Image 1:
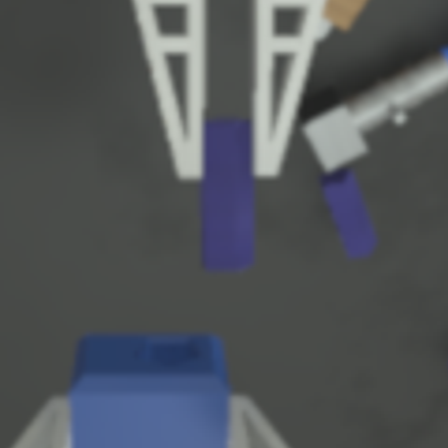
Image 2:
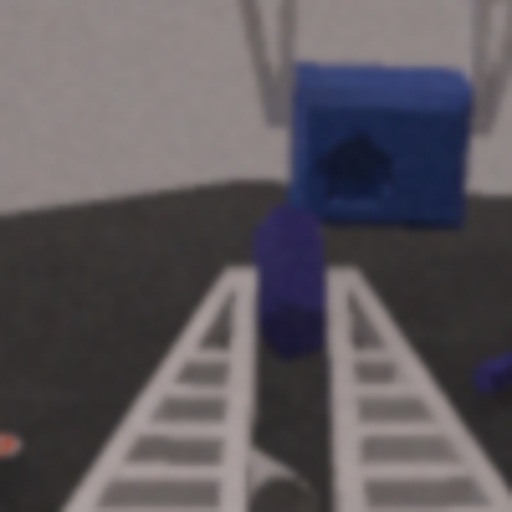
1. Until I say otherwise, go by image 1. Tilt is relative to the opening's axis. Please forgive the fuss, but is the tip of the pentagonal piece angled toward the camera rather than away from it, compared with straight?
Yes
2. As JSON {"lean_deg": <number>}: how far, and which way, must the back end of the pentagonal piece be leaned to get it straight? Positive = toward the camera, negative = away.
{"lean_deg": 6}
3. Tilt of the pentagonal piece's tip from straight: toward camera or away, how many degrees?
Toward, 6°
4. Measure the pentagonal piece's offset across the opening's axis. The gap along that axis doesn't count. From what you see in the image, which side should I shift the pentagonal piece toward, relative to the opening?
The left
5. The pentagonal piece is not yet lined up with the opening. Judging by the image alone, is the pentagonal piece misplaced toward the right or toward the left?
Toward the right
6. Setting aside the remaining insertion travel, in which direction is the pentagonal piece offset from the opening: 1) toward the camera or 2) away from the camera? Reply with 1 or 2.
2
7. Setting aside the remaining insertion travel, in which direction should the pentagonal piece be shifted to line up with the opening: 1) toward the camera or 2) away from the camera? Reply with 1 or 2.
1
